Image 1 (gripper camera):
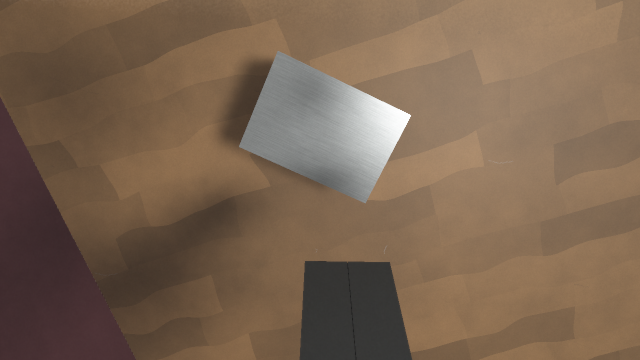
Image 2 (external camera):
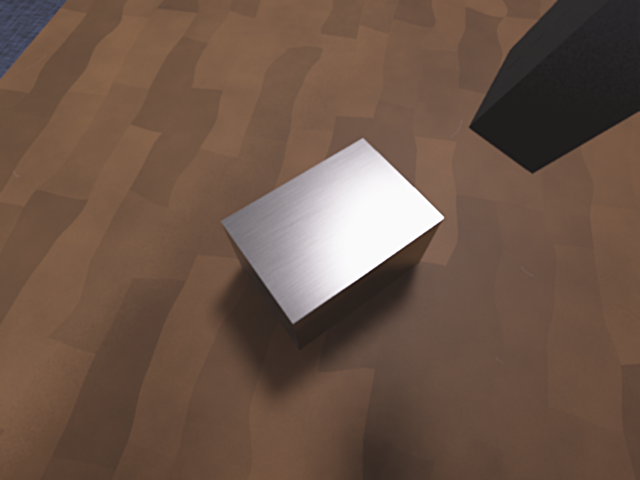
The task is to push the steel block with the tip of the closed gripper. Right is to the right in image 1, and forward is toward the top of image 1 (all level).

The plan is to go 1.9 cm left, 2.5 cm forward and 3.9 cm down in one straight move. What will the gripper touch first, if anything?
Nothing
